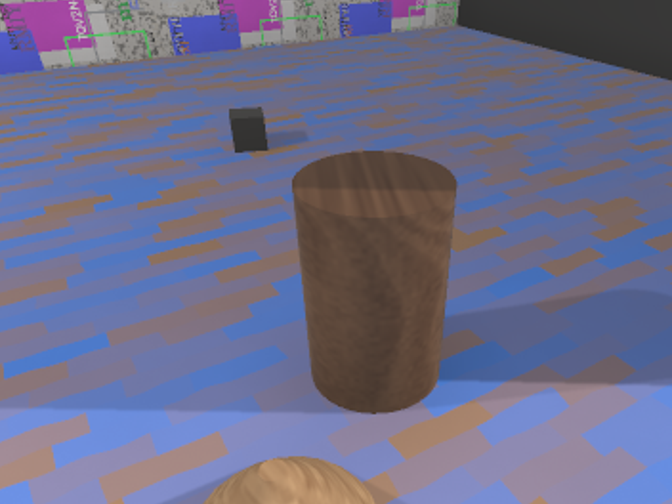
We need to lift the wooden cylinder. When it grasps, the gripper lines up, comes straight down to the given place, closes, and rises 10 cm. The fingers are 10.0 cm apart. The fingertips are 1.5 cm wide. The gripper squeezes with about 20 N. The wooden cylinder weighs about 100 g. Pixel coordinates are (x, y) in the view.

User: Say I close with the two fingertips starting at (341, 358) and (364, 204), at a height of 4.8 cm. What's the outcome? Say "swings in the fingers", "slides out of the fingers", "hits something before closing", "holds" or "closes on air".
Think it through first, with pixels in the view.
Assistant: Way in: clear.
The fingers overlap it by 3.2 cm from their tips.
Width at the pads: 5.1 cm
Once gripped, the pads press on it head-on.
Weight: about 100 g
Center of mass: (375, 285), 0.7 cm horizontally from the middle of where it's gripped
The pads can hold that.
Answer: holds
